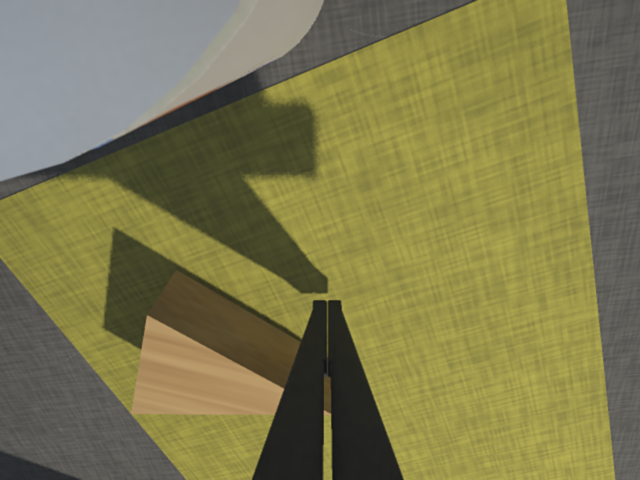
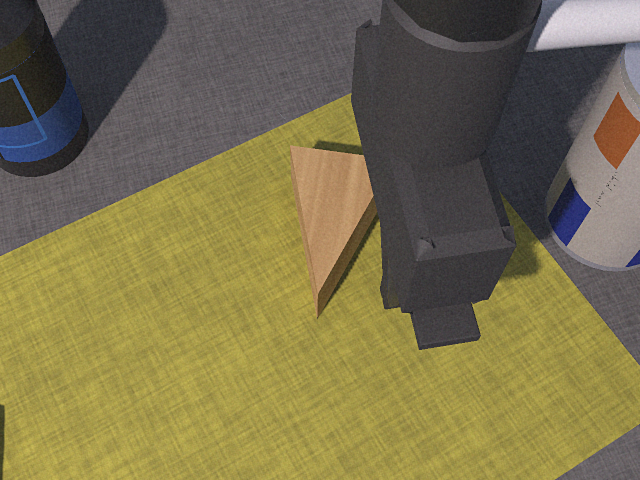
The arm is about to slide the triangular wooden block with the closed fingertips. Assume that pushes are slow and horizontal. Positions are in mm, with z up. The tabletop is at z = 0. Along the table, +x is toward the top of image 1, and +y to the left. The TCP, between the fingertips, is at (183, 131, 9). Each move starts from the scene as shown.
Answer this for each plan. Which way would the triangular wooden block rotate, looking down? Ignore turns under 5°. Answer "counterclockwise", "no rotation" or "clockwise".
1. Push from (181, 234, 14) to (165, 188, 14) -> no rotation
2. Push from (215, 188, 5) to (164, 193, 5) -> counterclockwise
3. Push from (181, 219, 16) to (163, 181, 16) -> no rotation
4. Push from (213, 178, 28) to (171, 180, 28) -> counterclockwise
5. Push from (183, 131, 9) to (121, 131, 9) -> clockwise
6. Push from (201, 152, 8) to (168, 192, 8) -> counterclockwise
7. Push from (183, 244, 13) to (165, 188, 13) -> no rotation
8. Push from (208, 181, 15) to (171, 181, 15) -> counterclockwise
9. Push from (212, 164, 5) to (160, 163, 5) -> clockwise
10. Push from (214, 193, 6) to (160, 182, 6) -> counterclockwise
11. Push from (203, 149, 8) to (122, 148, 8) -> clockwise
